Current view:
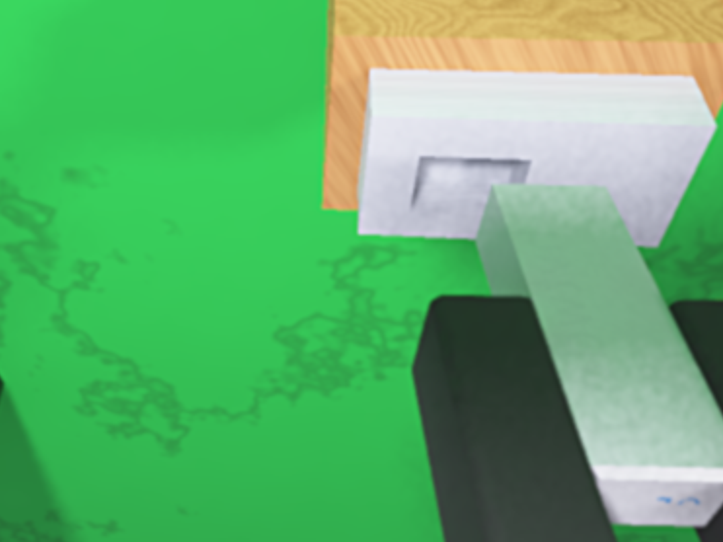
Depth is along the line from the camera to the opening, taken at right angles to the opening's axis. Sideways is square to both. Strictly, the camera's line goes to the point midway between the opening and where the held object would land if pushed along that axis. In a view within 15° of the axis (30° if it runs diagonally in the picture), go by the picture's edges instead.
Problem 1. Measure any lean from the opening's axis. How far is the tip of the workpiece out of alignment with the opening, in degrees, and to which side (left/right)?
6 degrees, left
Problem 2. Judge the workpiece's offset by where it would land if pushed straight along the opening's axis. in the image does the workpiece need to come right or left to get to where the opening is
left
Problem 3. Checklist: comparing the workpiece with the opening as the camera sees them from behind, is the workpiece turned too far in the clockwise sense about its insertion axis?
Yes
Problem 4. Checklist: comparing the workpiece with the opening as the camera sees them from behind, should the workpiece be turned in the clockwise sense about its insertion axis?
No
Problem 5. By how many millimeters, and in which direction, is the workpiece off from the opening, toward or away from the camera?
9 mm toward the camera
